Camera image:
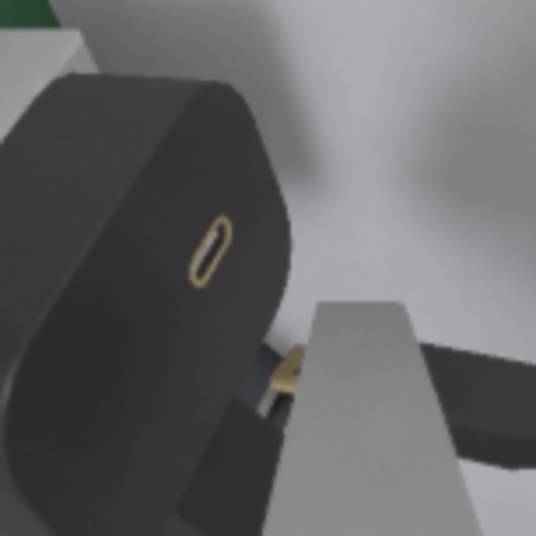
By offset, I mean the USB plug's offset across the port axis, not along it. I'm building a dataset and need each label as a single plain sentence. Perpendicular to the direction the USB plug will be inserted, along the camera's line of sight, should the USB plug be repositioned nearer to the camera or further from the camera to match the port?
It should be repositioned nearer to the camera.
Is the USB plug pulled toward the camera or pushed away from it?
pushed
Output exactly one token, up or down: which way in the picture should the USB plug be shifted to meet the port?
up
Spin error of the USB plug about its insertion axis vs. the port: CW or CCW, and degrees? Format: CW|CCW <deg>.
CW 15.6
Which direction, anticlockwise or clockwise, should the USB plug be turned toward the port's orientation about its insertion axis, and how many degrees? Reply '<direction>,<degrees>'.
anticlockwise,15.6
